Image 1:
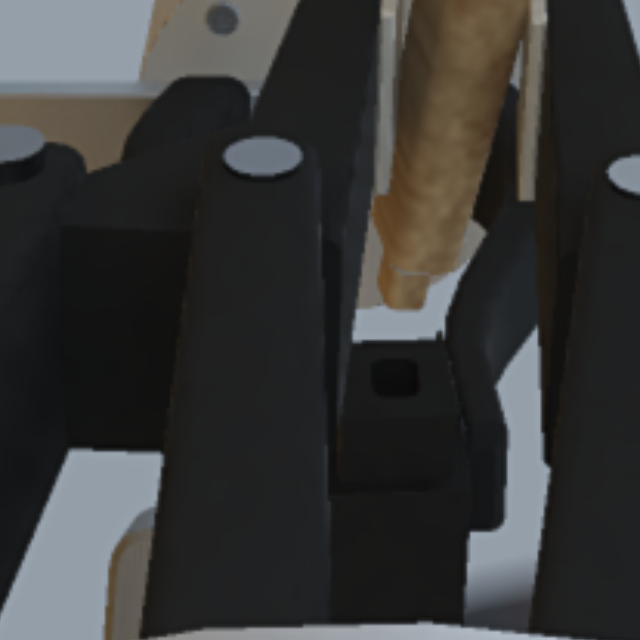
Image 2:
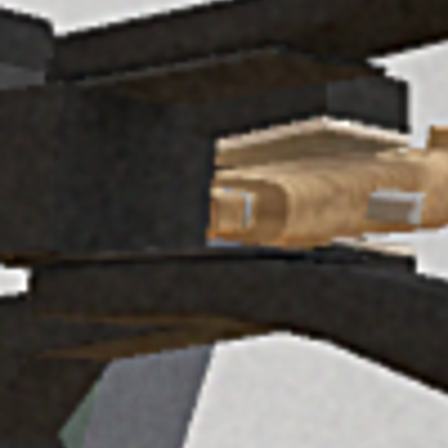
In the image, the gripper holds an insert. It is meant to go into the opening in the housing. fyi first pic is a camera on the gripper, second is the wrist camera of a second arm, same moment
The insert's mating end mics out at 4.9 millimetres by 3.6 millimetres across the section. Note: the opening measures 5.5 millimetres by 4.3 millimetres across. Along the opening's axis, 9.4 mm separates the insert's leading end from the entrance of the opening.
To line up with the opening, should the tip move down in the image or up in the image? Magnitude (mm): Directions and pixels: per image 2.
0.3 mm up
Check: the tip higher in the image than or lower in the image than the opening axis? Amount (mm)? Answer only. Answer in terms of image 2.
0.3 mm lower
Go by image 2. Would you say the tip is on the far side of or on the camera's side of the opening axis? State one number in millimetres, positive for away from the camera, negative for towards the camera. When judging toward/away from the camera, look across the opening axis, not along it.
1.2
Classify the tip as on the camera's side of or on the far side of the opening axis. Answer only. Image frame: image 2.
far side
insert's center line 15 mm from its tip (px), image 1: (436, 142)
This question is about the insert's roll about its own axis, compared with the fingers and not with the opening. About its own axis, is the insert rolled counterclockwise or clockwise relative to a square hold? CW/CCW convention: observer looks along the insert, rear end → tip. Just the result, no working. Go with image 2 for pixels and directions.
counterclockwise
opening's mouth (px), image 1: (395, 377)
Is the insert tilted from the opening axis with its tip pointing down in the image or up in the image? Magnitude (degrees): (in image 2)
9° down
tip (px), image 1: (400, 294)
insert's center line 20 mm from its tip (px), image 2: (313, 199)
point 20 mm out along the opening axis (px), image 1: (404, 179)
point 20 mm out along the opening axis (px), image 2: (272, 223)
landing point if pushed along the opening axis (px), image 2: (135, 203)
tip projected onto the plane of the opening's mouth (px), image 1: (395, 386)
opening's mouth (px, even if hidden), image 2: (149, 202)
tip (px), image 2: (196, 213)
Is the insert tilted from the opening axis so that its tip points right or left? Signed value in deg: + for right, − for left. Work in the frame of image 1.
-9
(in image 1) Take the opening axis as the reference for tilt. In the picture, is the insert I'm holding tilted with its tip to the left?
Yes
